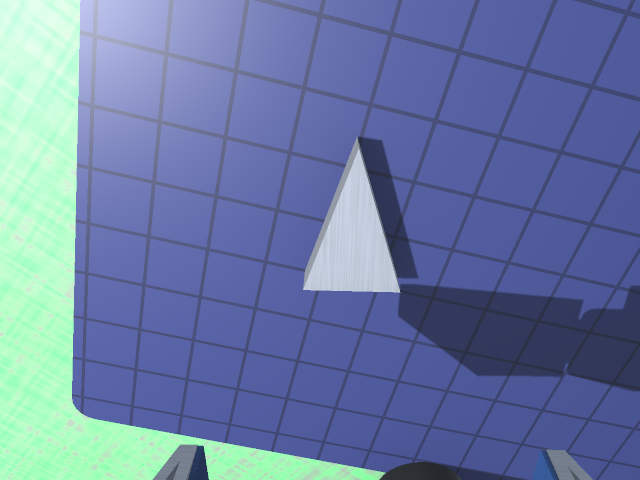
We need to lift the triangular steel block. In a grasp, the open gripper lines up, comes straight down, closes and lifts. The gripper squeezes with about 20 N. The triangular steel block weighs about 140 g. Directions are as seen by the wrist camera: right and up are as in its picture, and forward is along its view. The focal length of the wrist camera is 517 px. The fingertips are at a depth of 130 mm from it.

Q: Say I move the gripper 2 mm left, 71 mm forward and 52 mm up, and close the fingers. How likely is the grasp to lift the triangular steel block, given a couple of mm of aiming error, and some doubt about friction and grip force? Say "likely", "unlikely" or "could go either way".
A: could go either way

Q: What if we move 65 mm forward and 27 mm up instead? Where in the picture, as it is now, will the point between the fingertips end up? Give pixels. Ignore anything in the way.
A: (352, 319)

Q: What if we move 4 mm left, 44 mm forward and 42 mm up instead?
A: (344, 286)
